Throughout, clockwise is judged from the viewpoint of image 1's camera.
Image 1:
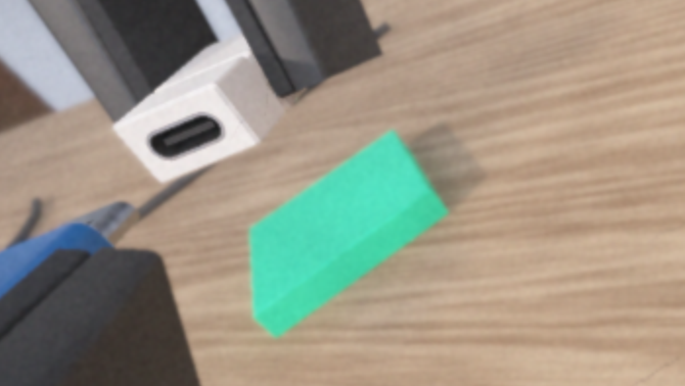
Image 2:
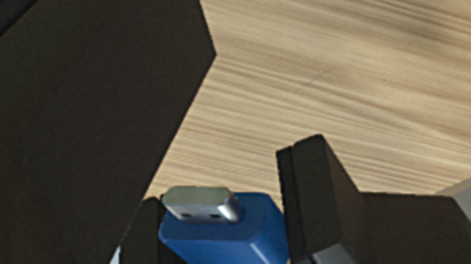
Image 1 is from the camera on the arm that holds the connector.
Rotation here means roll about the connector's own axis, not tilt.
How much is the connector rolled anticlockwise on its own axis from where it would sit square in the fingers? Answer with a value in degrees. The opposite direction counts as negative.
25
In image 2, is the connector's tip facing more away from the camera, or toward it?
toward
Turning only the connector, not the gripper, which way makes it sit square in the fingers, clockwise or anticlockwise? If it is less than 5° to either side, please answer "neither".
clockwise
